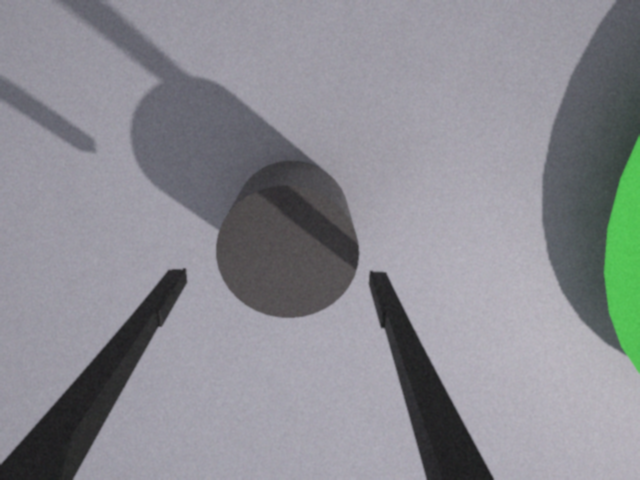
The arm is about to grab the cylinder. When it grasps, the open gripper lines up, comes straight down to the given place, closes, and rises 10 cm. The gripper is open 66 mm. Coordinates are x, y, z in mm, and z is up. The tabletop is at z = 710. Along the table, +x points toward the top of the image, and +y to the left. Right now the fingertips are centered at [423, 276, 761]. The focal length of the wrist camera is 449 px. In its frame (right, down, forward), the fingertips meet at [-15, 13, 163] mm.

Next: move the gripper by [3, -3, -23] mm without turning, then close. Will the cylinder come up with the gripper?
Yes.

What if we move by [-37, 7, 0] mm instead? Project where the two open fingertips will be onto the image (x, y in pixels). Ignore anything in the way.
[177, 361] and [346, 362]
